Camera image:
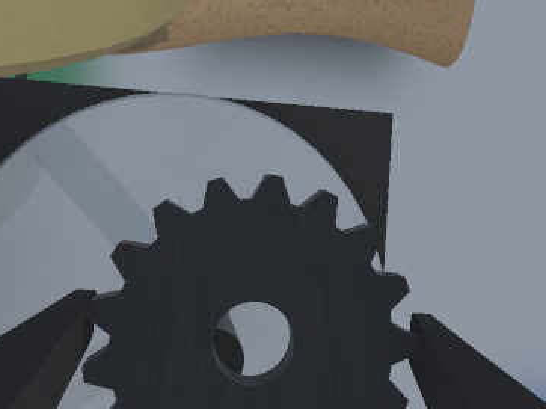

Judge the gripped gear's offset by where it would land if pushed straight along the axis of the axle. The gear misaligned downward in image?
No
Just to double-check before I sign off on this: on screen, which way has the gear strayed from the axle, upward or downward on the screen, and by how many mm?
Upward, 7.7 mm
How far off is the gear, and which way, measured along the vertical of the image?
7.7 mm toward the top
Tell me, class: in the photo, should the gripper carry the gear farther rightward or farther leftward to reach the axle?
It should carry it farther leftward.
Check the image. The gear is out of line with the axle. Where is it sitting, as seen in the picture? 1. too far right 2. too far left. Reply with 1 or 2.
1
